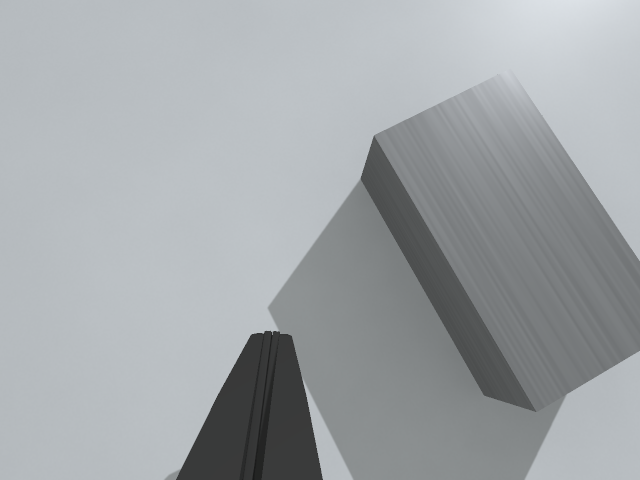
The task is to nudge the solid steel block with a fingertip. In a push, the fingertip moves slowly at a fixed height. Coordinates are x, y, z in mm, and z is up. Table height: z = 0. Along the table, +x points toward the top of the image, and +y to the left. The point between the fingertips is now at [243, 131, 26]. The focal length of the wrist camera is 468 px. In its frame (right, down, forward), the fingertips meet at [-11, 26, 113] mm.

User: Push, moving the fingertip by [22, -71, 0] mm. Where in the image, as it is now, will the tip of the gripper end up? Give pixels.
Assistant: [554, 258]

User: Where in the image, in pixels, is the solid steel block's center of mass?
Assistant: [496, 240]

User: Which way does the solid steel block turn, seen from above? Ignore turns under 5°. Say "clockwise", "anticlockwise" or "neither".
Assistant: anticlockwise

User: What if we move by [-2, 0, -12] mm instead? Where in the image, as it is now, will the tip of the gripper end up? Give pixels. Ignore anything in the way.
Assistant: [276, 354]

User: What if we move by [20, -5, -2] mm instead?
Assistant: [294, 267]

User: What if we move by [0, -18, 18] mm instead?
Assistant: [355, 349]
